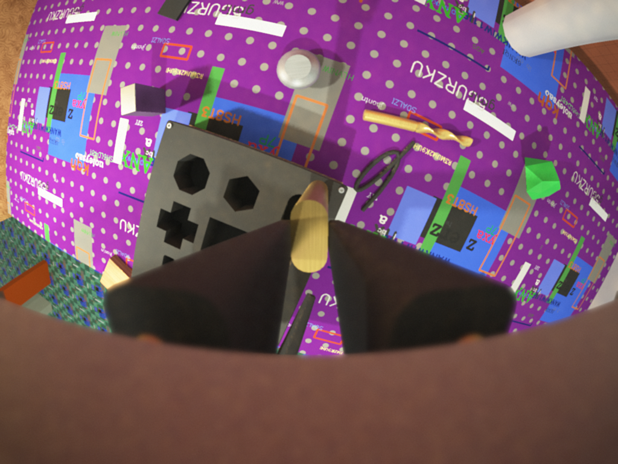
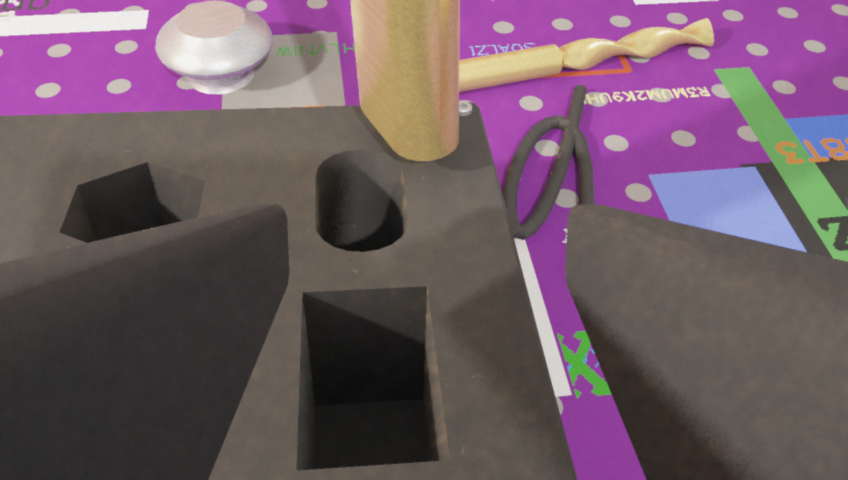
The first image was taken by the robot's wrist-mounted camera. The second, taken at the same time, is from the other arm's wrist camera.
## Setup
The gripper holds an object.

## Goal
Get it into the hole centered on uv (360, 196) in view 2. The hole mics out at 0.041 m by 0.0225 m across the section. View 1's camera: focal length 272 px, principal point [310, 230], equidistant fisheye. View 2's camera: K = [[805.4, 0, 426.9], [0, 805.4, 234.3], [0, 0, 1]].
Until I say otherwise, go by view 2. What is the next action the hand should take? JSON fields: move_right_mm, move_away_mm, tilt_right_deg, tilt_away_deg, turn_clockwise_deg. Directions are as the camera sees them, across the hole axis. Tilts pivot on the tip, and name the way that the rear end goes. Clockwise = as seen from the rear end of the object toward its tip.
{"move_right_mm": -12.5, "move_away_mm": -22.4, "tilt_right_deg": 3, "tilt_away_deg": 3, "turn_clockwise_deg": 22}
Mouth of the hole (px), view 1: [295, 215]
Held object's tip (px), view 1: [317, 200]
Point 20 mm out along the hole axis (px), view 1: [294, 219]
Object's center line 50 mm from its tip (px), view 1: [315, 211]
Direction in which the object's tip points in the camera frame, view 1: [0.06, -0.26, 0.96]
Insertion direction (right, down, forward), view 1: [0.00, -0.23, 0.97]
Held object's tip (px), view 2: [408, 120]
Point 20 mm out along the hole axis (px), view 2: [358, 129]
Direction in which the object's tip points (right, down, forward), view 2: [0.02, 0.72, 0.69]
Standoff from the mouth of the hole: 7.8 mm
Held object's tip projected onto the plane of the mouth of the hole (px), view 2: [408, 145]
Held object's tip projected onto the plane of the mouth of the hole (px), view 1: [317, 199]
